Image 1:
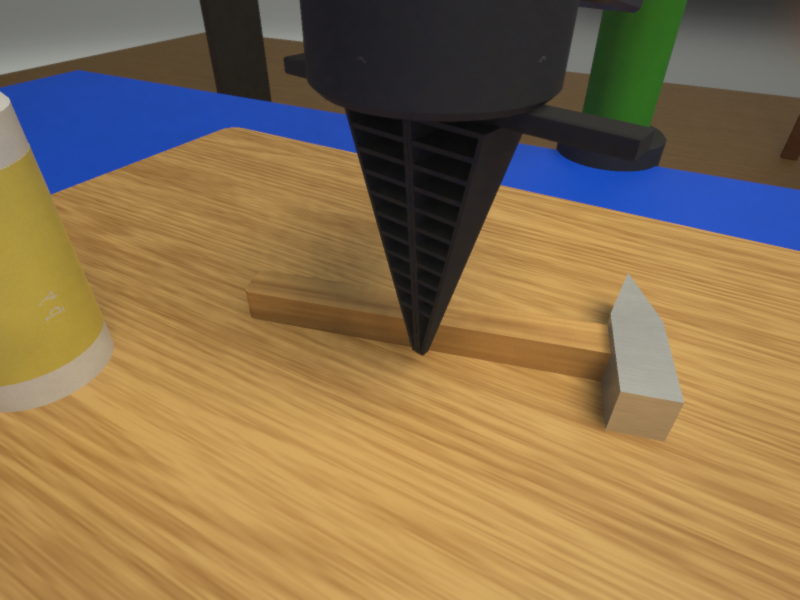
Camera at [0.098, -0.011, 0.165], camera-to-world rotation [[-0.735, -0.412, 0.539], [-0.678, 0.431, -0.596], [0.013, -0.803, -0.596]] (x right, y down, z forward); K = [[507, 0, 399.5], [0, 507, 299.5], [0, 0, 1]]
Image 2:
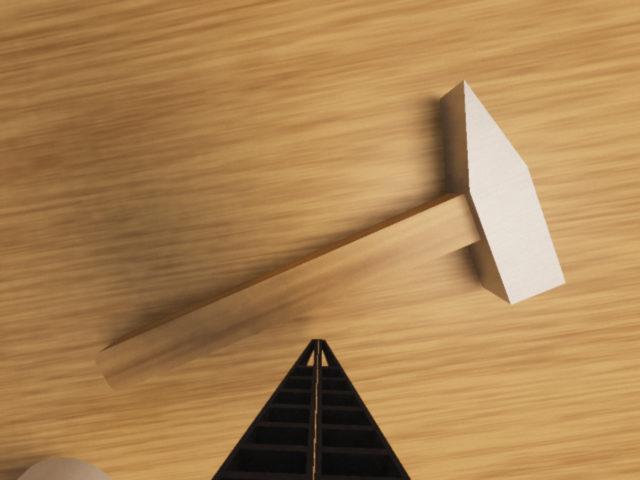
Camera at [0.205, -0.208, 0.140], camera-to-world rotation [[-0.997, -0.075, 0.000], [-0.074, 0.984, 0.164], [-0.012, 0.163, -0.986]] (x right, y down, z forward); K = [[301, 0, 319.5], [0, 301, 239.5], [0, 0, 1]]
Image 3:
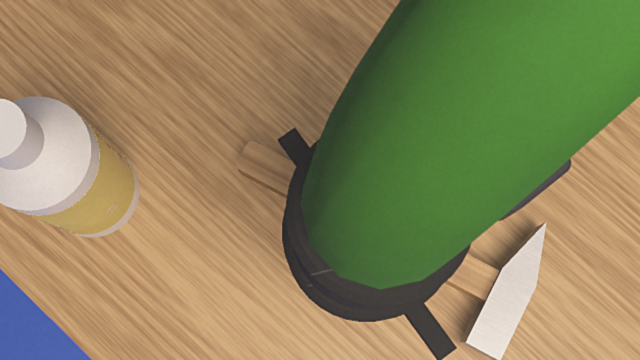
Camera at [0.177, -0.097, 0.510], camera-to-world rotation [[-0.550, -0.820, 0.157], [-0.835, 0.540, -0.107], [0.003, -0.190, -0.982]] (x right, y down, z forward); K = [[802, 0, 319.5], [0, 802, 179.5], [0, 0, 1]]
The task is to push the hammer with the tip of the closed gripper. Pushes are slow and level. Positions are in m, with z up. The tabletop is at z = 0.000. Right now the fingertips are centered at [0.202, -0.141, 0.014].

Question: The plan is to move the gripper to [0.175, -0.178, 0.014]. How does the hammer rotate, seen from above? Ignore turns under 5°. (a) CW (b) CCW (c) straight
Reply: a

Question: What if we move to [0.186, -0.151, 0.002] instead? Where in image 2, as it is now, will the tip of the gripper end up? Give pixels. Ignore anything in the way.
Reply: [353, 313]
